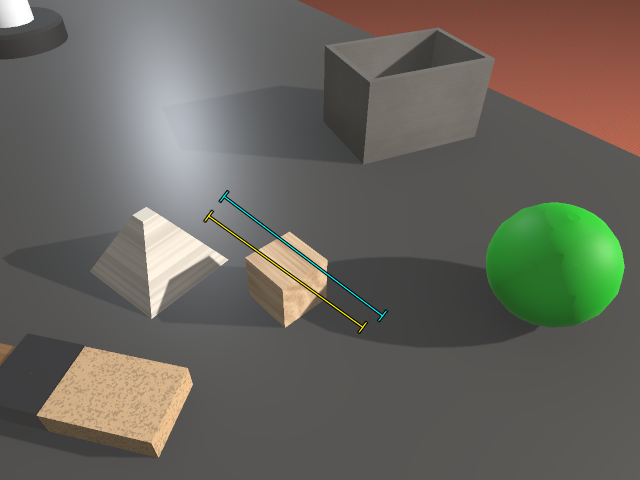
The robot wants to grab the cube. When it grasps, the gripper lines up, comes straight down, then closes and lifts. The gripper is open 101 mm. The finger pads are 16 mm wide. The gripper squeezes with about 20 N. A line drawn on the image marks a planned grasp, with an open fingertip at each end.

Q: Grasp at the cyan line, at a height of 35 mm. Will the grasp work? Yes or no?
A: No

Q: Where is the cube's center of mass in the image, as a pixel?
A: (287, 278)
